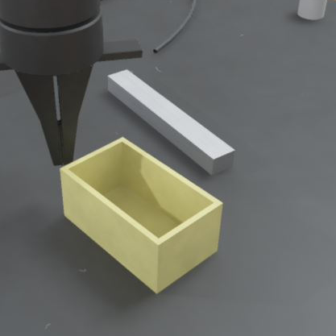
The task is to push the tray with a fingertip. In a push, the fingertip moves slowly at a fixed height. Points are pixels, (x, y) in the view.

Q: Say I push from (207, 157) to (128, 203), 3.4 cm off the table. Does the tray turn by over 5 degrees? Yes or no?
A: No

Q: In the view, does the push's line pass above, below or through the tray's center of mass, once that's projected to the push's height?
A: Through it

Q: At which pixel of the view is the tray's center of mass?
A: (138, 214)

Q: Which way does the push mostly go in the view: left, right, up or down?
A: left
